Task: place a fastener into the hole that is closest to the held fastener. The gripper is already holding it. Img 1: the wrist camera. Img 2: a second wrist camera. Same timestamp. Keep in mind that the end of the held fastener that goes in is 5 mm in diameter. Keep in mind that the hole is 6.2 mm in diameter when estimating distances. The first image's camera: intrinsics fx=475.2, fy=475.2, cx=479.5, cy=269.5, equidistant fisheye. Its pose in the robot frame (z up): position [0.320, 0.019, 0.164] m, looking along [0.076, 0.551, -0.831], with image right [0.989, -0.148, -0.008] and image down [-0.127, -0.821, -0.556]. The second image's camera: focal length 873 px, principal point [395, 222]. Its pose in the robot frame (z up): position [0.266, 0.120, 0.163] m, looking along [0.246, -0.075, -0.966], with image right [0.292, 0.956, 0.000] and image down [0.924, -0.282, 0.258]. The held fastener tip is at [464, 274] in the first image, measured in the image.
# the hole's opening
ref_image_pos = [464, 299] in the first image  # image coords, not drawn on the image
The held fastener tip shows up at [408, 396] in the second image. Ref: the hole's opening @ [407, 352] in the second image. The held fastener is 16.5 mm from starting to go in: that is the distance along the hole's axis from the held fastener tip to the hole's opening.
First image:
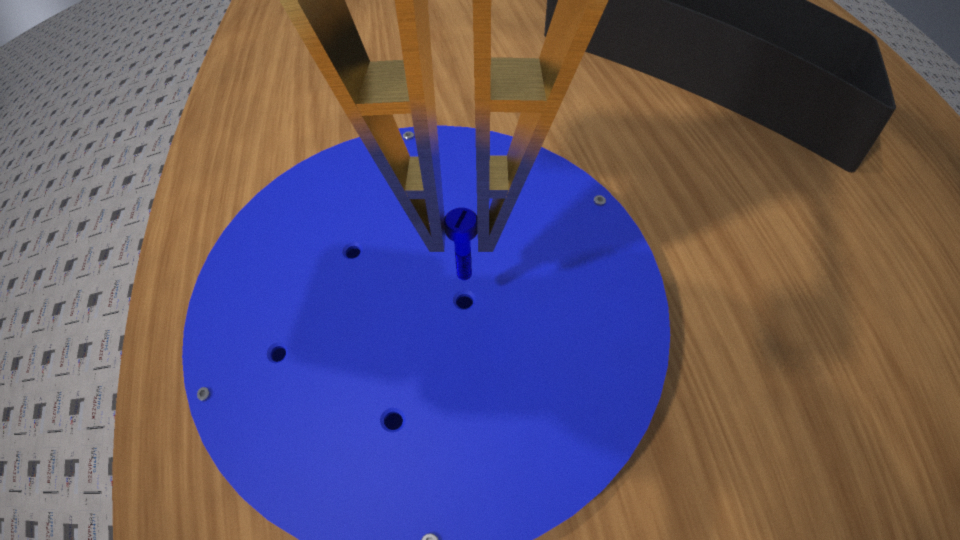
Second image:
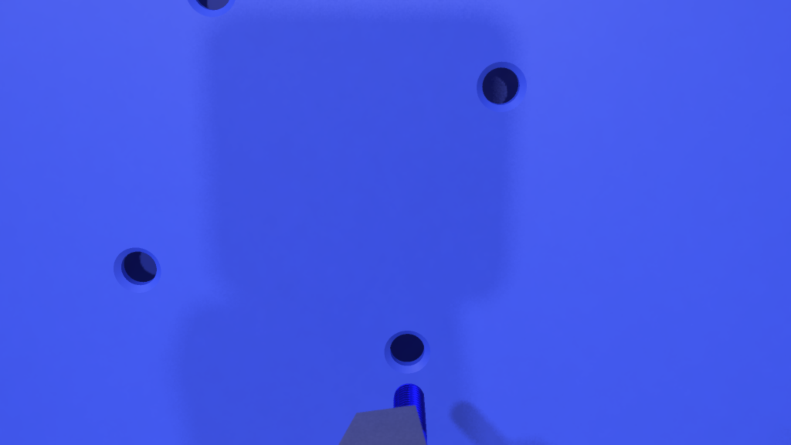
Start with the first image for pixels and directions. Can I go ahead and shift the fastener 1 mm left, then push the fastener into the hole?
Yes. It's already straight, so go ahead.
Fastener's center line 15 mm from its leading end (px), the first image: [462, 246]
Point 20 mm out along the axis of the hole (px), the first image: [462, 268]
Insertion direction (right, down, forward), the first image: [0.01, 0.56, 0.83]
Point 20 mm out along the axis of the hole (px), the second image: [409, 403]
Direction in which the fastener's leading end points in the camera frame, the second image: [0.00, -0.26, 0.97]
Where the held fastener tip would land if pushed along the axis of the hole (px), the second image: [407, 355]
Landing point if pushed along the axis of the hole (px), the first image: [466, 299]
